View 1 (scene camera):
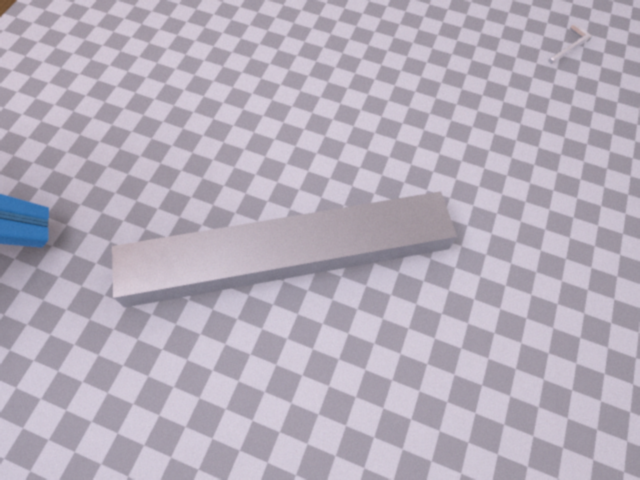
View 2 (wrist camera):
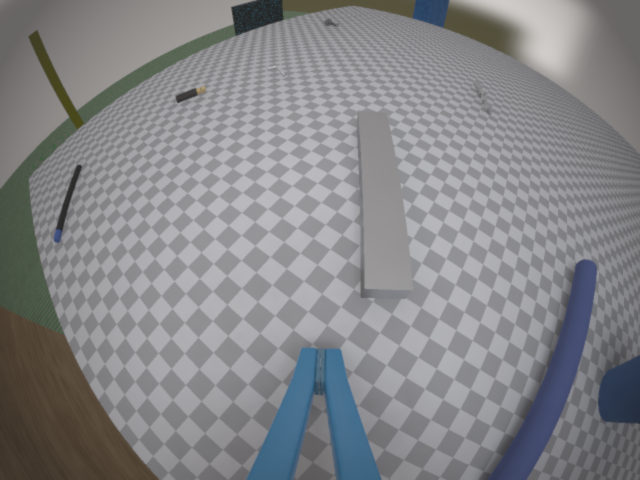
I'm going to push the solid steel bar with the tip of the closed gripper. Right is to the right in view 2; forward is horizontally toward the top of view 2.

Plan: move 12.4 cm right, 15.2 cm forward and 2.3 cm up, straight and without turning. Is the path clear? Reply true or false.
false

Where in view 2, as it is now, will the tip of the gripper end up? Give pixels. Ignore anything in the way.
[470, 139]

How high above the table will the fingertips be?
3.2 cm
